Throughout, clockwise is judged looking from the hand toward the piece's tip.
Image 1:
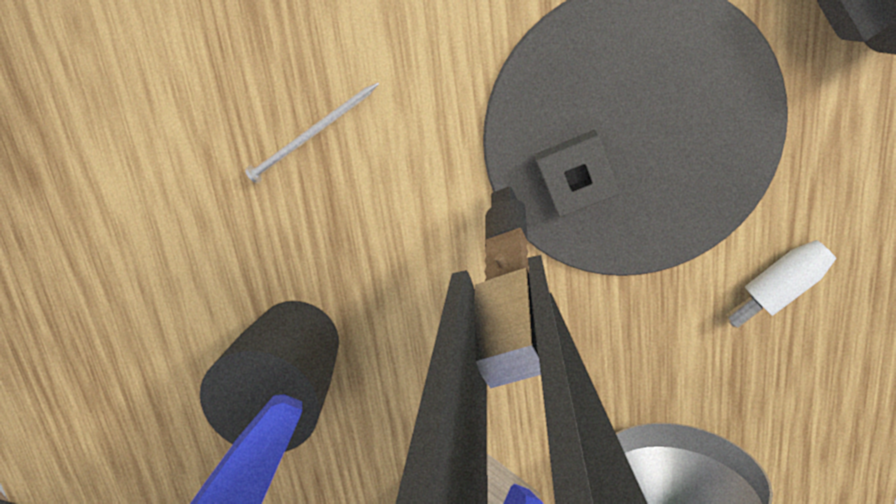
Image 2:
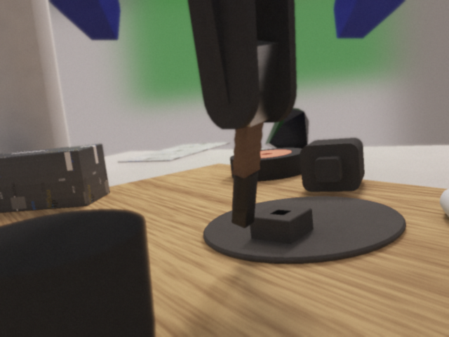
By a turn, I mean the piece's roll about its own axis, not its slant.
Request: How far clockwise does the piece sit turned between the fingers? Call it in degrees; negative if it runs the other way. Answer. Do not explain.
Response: -11
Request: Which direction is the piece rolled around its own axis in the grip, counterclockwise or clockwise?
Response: counterclockwise
